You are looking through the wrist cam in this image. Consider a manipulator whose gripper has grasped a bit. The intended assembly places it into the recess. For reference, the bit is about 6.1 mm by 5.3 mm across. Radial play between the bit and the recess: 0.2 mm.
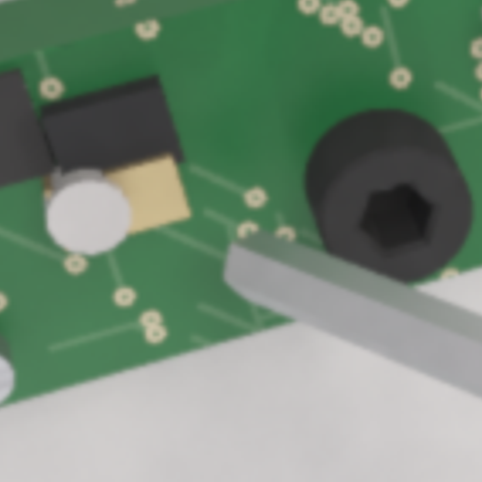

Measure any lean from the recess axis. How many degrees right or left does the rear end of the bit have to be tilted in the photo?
31° left.
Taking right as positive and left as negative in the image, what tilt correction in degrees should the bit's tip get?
31°
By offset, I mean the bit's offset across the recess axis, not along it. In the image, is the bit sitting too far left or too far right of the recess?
Left
